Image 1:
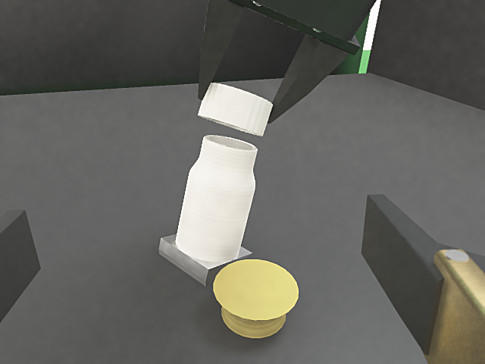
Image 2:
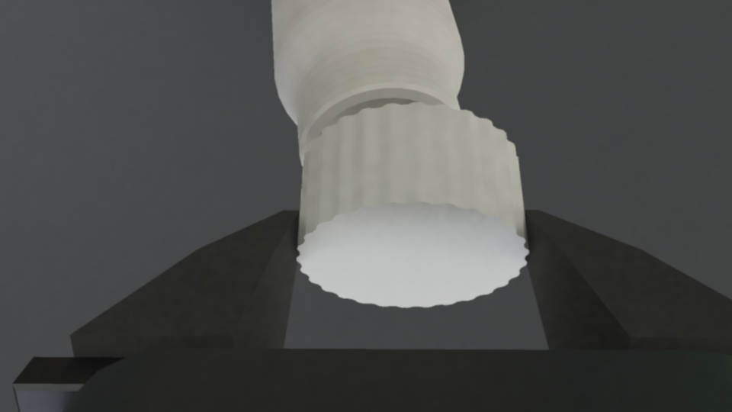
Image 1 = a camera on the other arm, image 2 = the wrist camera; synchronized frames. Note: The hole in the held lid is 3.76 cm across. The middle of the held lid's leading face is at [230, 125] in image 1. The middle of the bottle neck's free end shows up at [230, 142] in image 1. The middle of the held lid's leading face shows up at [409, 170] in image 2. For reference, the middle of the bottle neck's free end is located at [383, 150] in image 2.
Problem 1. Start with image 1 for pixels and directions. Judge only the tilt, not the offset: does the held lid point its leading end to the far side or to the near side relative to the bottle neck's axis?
near side
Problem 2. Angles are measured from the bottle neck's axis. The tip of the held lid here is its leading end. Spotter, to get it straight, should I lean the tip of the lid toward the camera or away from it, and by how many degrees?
Away from the camera, 10.6°
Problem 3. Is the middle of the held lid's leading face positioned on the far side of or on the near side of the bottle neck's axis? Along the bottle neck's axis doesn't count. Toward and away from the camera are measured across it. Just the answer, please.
near side
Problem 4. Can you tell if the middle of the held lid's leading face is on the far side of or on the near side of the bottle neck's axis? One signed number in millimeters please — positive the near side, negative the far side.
6
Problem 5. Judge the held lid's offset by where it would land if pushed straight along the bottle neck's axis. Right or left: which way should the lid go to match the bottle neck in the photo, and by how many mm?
Right, 3 mm
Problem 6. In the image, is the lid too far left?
Yes
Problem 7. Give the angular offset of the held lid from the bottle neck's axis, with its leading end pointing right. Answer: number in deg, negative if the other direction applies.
-5.0
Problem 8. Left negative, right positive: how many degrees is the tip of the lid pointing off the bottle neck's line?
-5.0°
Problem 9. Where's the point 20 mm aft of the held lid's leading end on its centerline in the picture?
[239, 95]
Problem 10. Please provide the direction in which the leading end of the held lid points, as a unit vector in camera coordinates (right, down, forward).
[-0.31, 0.95, 0.09]
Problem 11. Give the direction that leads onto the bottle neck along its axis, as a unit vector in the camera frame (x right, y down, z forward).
[-0.22, 0.93, 0.28]
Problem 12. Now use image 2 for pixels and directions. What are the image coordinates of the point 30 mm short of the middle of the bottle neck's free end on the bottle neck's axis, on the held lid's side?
[402, 260]
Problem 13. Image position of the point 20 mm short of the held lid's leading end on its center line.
[411, 257]
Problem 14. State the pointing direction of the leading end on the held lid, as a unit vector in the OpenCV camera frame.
[0.01, -0.85, 0.52]
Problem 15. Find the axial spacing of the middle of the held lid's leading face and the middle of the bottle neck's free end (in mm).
11 mm
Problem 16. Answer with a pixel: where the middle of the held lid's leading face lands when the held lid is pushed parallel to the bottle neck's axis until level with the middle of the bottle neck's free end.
[401, 132]
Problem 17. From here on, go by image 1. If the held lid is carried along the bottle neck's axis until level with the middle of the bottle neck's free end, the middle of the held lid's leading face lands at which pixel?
[226, 143]
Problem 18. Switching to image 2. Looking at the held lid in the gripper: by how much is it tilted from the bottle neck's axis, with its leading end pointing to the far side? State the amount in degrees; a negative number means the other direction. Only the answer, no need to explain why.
-8.2
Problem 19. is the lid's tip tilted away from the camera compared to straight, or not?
no
